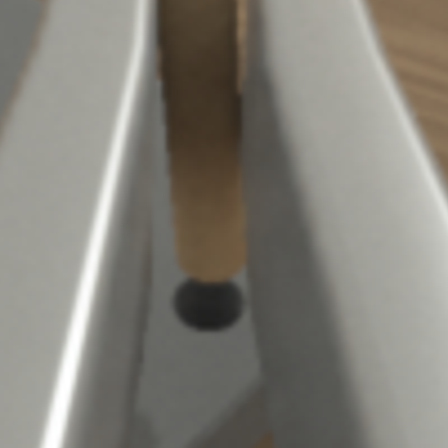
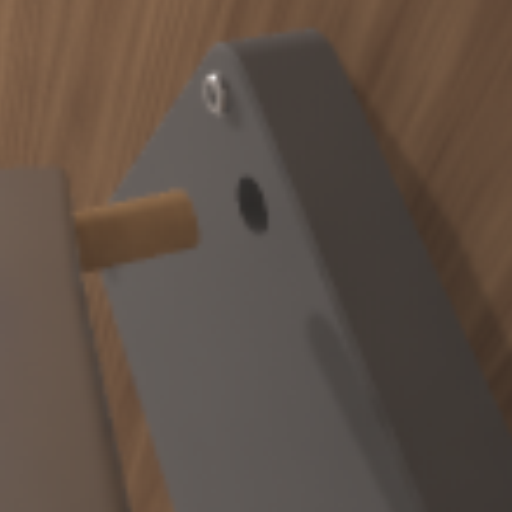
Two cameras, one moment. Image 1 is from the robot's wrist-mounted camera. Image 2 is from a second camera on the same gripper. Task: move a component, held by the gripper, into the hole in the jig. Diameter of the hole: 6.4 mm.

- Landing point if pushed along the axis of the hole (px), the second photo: (252, 205)
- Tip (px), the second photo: (187, 218)
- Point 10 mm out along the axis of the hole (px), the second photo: (165, 222)
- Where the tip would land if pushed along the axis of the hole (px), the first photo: (209, 302)
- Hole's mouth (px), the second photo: (252, 206)
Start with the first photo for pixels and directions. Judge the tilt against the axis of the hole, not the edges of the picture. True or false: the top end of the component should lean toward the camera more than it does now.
True
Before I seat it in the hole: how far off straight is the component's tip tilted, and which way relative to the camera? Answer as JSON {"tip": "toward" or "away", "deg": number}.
{"tip": "toward", "deg": 4}
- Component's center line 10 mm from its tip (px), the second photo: (95, 238)
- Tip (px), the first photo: (212, 254)
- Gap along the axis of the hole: 7.5 mm
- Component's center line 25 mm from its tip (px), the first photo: (198, 49)
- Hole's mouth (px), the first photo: (208, 302)
